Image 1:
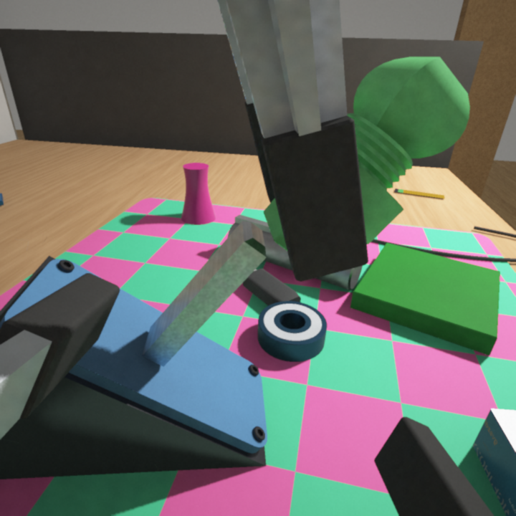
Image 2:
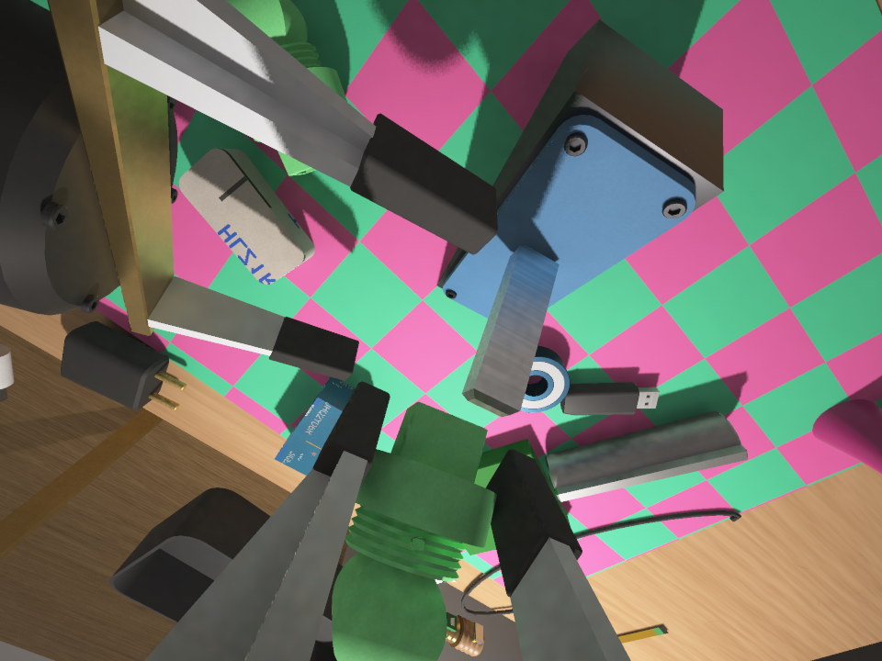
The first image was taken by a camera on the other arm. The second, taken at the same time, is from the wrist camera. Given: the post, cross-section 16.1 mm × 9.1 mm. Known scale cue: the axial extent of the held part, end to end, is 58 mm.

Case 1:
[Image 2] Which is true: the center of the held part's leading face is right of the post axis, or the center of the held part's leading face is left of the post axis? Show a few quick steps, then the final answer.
Leading end at (445,418), post at (488,408)
Gap along the axis ≈ 7.3 mm
Pushed straight on, it lands at (453,396)
Its miss has a component of 36.5 px left
Scale that way ≈ 3.3 px/mm
Offset = 36.5 / 3.3 = 11.1 mm
=> left
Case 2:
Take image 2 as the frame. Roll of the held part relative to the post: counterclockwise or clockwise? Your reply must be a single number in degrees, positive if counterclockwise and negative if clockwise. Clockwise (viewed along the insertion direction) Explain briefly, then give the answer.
Across its leading end, its midline runs from (411,404) to (478,431)
Matched to the post, that would run from (412,404) to (478,431)
So it's rolled about 2° counterclockwise
=> 2
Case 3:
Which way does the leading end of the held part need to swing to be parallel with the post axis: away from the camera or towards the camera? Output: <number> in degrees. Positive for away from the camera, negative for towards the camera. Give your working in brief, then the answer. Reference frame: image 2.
Leading end at (445,418)
50 mm back along its center line: (382,618)
If it were straight, that would be at (374,616)
The difference has a component of 1.3 px away from the camera
At about 1.32 px/mm, that's 1.3 / 1.32 = 1.0 mm
Its back end leans asin(1.0 / 50) = 1° that way, so its leading end points towards the camera
=> 1
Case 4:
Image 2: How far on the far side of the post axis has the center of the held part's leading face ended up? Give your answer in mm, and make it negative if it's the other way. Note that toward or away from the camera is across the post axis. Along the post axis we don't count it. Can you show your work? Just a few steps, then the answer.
Image 2: leading end at (445,418), post at (488,408)
Image 1: leading end at (286,238), post at (257,233)
Let g be the gap along the axis, d the offset away from image 2's camera, and s the offset to the right in image 2
s ≈ -11.1 mm
In image 2 it looks 7.0 mm out along the axis: 0.96 g + 0.29 d + 0.02 s = 7.0
In image 1 it looks 7.4 mm across the axis (right is positive): 0.78 d - 0.63 s = 7.4
Solving: g = 7.4 mm, d = 0.5 mm
=> 0.5
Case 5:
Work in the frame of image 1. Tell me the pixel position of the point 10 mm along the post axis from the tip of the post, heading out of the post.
(277,211)
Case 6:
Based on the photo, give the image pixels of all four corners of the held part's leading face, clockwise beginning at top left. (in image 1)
(262,211), (296,237), (313,270), (273,241)
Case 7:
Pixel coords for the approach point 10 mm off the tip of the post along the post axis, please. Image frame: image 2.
(478,440)
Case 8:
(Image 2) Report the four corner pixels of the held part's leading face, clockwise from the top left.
(406,408), (417,400), (489,429), (469,433)
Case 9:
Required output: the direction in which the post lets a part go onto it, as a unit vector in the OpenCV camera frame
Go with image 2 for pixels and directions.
[0.35, -0.83, 0.43]
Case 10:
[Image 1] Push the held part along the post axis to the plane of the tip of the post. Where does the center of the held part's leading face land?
(270,255)
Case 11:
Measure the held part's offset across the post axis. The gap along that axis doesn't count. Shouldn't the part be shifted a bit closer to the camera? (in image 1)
No
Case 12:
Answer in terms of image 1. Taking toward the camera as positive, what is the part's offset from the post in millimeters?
8.0 mm
